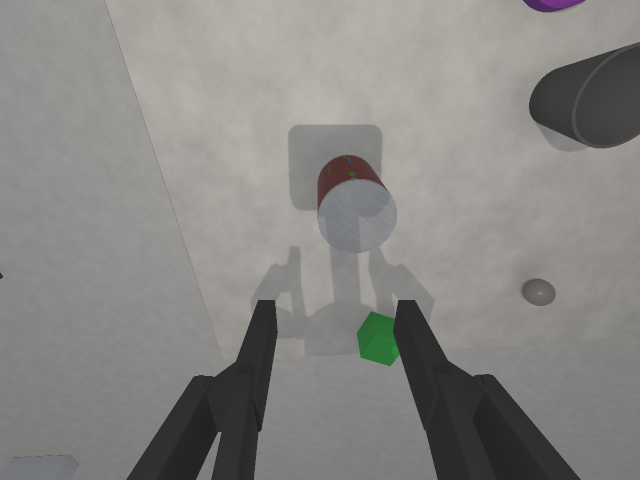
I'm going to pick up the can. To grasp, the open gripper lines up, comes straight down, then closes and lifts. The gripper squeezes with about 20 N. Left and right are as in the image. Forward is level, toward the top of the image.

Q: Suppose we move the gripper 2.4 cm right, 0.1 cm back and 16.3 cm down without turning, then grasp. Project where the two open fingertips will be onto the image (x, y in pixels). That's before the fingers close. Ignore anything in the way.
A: (319, 205) and (379, 205)

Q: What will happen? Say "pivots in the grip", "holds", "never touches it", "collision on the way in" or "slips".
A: collision on the way in

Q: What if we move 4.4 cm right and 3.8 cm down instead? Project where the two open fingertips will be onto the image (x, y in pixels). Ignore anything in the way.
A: (352, 275) and (449, 275)

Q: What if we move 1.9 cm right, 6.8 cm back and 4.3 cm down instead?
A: (314, 344) and (394, 343)

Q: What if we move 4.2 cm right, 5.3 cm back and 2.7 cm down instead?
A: (348, 347) and (437, 346)
